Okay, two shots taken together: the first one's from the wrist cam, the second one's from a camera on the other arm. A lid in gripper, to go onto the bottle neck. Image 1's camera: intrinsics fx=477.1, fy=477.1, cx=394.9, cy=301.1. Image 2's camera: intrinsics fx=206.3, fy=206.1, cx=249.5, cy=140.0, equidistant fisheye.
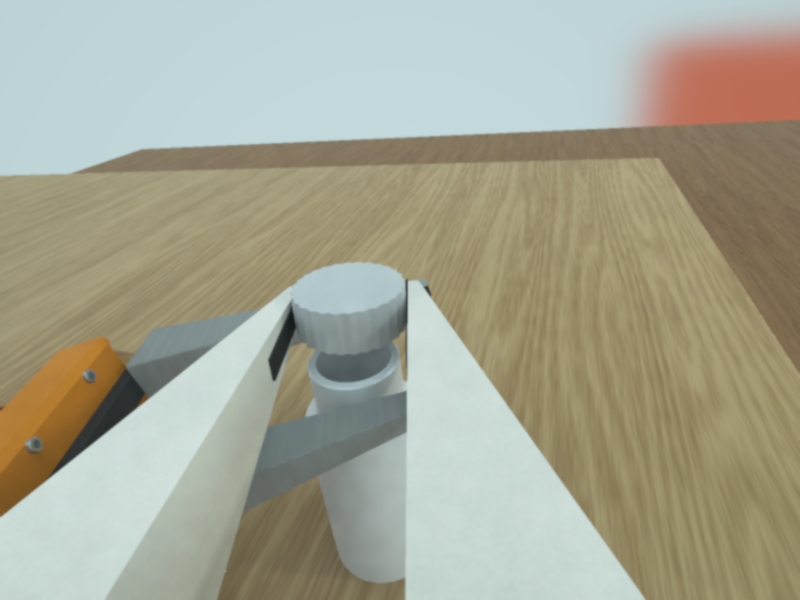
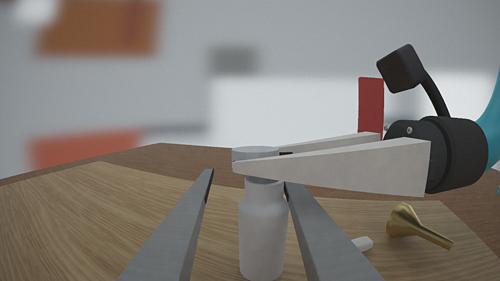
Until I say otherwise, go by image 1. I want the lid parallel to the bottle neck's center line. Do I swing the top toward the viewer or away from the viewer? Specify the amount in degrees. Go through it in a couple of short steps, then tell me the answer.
Lower end at (352, 323)
10 mm back along its center line: (348, 294)
If it were straight, that would be at (347, 294)
The difference has a component of 0.3 px away from the viewer
At about 1.62 px/mm, that's 0.3 / 1.62 = 0.2 mm
Its top leans asin(0.2 / 10) = 1° that way, so its lower end points toward the viewer
Answer: 1 degree toward

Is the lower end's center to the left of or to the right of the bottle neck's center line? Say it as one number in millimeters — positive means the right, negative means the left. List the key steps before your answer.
Lower end at (352, 323), bottle neck at (353, 357)
Gap along the axis ≈ 8.1 mm
Pushed straight on, it lands at (356, 345)
Its miss has a component of 4.9 px to the right
Scale that way ≈ 3.3 px/mm
Offset = 4.9 / 3.3 = 1.5 mm
Answer: 1.5

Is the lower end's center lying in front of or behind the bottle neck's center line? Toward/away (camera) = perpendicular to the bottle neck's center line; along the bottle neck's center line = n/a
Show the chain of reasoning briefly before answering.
Image 1: lower end at (352, 323), bottle neck at (353, 357)
Image 2: lower end at (255, 166), bottle neck at (264, 178)
Let g be the gap along the axis, d the offset away from image 1's camera, and s the offset to the right in image 1
s ≈ 1.5 mm
In image 1 it looks 10.2 mm out along the axis: 0.81 g + 0.58 d = 10.2
In image 2 it looks -6.4 mm across the axis (right is positive): -0.98 d - 0.2 s = -6.4
Solving: g = 8.1 mm, d = 6.2 mm
Answer: Behind

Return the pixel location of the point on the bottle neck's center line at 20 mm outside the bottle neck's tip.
(343, 300)

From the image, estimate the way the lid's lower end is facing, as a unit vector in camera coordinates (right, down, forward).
[0.06, 0.88, 0.48]

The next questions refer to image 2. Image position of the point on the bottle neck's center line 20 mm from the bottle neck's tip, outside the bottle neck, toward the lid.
(265, 150)

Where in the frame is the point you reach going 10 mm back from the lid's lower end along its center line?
(255, 152)

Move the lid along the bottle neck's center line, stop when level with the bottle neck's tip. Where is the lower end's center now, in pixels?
(255, 177)
